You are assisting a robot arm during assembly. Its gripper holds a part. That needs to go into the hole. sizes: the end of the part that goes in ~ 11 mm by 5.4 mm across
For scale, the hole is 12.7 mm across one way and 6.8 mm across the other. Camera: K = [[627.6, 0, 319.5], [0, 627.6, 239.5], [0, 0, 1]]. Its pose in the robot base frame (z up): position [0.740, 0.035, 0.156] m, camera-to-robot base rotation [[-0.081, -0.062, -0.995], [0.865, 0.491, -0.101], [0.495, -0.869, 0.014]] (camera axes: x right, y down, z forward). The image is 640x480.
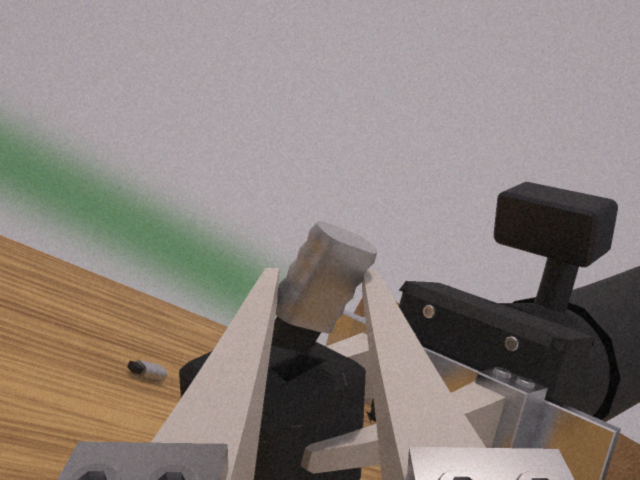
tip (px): [285, 343]
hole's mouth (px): [295, 364]
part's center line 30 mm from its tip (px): [346, 238]
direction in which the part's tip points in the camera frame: [-0.48, 0.83, 0.28]
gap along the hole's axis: 5.3 mm
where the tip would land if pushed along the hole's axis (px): [285, 362]
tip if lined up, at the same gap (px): [295, 345]
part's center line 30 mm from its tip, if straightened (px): [284, 224]

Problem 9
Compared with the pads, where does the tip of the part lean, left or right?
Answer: left

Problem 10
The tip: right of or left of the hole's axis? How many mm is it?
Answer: left, 2.4 mm

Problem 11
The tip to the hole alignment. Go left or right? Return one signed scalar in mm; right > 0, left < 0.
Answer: 2.4

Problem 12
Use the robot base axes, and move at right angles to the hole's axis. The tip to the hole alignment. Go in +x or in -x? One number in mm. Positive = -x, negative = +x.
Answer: -0.7

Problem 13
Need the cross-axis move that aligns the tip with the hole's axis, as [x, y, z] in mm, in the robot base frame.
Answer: [0.7, 2.4, 0.9]

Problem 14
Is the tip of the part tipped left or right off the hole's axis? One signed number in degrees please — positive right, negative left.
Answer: -28

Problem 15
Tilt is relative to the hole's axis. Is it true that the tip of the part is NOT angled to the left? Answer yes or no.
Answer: no

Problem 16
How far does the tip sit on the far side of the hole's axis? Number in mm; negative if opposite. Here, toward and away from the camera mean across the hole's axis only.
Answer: 1.1

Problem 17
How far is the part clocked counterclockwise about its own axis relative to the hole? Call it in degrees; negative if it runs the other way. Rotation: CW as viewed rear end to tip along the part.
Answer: -23

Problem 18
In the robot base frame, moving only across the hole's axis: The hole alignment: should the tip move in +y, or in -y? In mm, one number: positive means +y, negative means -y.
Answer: 2.4

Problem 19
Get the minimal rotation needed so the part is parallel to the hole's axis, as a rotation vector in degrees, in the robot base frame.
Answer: [25, 9, -8]
